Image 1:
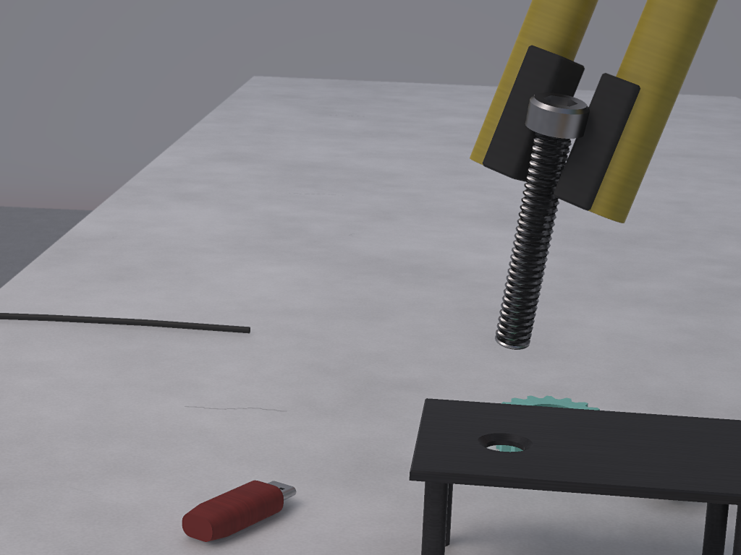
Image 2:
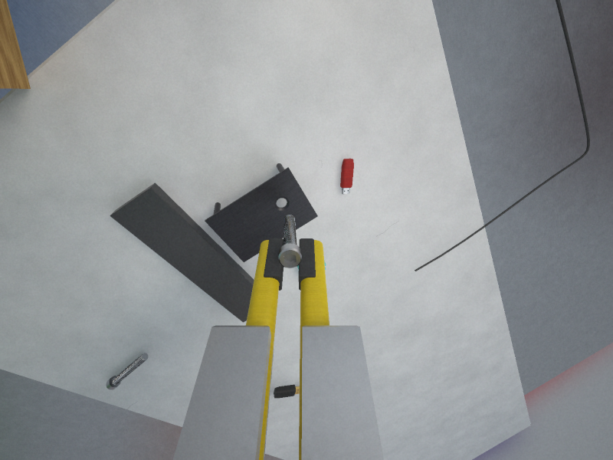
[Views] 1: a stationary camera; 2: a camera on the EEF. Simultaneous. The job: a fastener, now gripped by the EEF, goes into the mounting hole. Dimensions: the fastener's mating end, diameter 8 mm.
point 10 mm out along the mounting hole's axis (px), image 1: (508, 398)
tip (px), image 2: (289, 219)
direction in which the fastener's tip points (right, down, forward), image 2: [-0.06, -0.39, 0.92]
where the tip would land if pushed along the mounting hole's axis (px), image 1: (505, 436)
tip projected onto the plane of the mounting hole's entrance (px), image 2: (284, 207)
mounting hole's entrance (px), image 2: (281, 203)
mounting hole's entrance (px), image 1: (505, 442)
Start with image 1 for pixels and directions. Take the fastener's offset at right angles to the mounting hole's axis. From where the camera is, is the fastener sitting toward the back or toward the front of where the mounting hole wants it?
back
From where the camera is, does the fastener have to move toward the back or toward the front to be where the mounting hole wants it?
front
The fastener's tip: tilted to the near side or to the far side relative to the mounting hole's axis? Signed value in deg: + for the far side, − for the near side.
10
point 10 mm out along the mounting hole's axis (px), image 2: (284, 208)
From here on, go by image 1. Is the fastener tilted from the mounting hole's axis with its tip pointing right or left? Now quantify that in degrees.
left, 7°
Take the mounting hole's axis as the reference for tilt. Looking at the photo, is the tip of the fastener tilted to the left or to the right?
To the left.
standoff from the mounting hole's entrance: 22 mm
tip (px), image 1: (511, 342)
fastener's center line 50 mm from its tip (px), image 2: (290, 254)
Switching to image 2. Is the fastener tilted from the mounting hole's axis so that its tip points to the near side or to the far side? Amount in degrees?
far side, 9°
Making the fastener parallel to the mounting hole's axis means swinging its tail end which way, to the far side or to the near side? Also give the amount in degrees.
far side, 9°
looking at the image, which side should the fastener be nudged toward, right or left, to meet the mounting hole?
left
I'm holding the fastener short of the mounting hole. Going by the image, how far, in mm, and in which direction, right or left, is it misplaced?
1 mm, right
